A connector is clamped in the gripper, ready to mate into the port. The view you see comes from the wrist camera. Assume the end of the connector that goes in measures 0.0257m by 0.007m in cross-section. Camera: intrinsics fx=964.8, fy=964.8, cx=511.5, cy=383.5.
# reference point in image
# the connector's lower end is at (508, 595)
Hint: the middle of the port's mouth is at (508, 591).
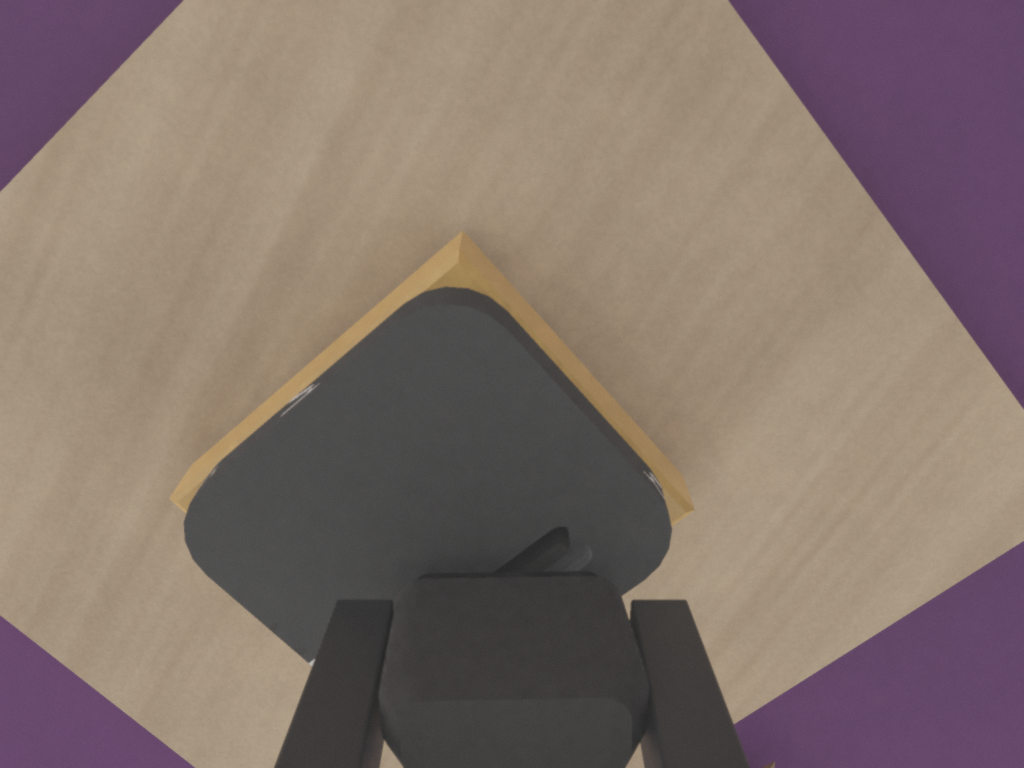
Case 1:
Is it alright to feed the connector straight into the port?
No. Swing the connector's rear end 9° away from the camera, pivoting on its leading end. Twist it 41° counterclockwise, as seen from its rear end. Then slide it straight in.

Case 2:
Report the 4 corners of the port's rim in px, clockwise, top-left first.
(421, 625), (564, 520), (598, 555), (456, 657)

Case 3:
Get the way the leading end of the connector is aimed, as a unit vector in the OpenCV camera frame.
[-0.03, -0.23, 0.97]

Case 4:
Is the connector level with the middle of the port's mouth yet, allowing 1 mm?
Yes

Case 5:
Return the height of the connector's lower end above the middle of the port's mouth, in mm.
1.0 mm

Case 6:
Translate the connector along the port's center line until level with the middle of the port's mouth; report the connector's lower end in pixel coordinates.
(508, 591)

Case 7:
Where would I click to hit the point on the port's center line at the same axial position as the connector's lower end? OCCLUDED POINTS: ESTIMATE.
(508, 595)
